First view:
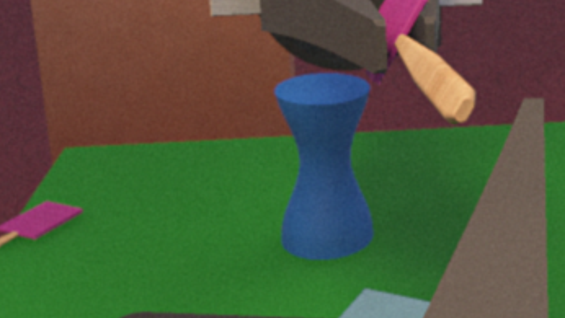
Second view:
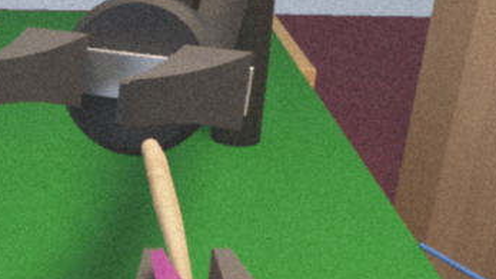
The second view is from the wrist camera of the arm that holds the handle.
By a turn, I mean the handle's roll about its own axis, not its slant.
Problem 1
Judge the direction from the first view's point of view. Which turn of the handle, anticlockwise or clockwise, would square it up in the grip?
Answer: anticlockwise
